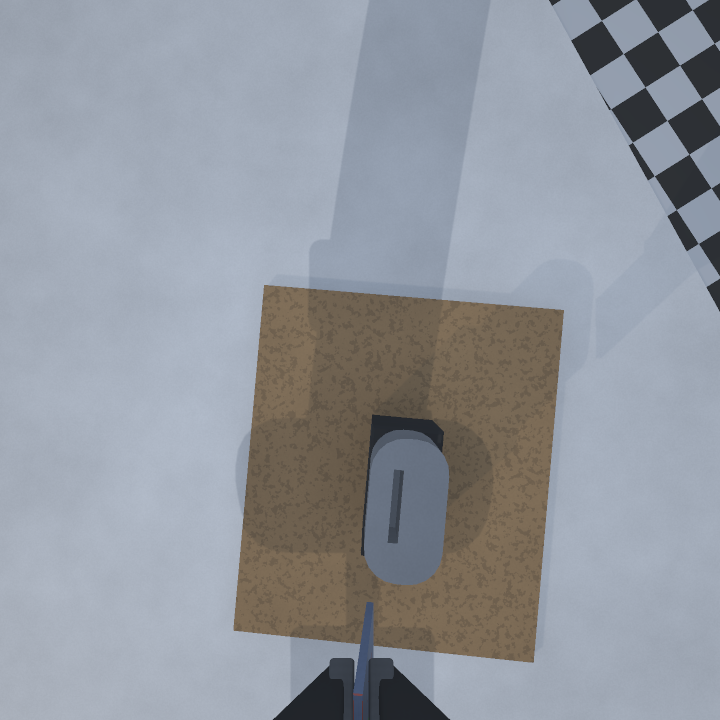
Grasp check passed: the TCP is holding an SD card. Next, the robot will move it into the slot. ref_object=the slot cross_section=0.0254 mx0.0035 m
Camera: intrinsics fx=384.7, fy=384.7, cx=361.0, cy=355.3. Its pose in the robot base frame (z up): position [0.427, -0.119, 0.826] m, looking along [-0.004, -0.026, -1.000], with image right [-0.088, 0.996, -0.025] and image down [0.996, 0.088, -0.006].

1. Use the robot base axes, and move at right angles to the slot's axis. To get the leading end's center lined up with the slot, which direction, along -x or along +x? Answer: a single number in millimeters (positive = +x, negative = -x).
-33.7
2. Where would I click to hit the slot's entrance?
(395, 506)
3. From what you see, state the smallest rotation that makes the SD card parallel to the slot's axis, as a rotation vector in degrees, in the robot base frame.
[-5, 0, 0]
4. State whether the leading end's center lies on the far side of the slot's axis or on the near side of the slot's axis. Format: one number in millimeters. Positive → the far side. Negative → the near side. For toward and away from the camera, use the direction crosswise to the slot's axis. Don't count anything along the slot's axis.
32.5
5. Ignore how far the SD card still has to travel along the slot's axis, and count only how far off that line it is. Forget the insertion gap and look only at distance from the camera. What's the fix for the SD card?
Move it toward the camera.
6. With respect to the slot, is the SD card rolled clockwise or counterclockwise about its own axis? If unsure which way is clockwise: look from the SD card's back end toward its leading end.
counterclockwise
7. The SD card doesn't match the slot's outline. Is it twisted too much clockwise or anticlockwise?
anticlockwise
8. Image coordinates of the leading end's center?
(370, 642)
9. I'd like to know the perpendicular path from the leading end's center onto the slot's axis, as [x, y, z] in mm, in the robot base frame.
[-33.7, 5.9, 0.0]
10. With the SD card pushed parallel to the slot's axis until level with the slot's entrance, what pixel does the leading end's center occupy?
(370, 602)
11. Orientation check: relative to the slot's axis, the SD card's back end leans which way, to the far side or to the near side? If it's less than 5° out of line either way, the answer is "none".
none
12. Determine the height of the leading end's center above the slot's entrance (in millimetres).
18.9 mm
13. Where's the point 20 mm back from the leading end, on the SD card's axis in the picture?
(363, 701)
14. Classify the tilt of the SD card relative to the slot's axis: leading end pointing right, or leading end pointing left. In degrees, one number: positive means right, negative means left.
5
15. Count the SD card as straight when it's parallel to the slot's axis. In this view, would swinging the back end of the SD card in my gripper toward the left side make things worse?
Yes
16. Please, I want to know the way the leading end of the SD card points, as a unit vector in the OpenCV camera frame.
[0.11, 0.01, 0.99]
